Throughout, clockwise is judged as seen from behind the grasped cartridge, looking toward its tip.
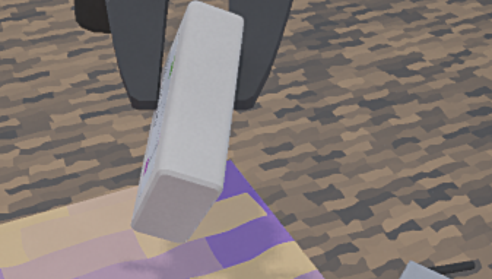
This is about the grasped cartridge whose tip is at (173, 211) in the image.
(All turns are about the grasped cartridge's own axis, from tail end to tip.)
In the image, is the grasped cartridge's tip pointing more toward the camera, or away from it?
Toward
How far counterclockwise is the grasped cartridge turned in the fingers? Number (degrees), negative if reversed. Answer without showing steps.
21
